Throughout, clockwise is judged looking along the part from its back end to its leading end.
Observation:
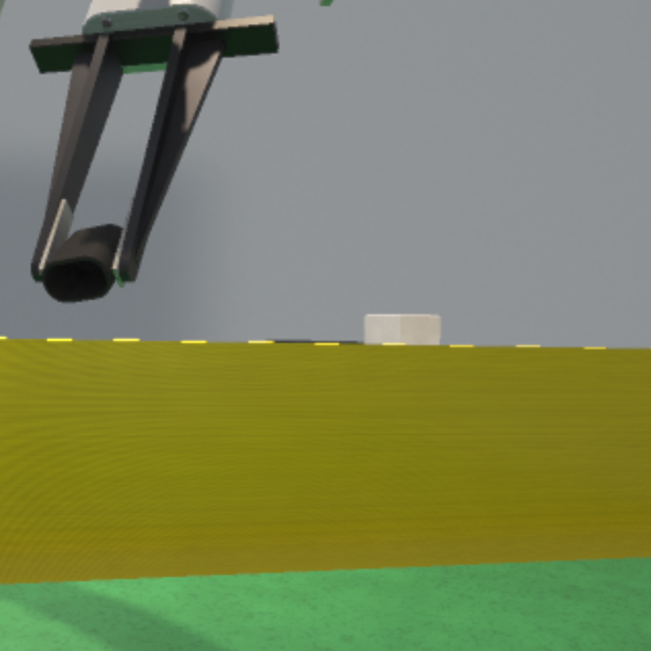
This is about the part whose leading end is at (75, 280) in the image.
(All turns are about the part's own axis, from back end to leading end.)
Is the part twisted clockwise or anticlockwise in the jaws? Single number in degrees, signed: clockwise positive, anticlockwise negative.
10
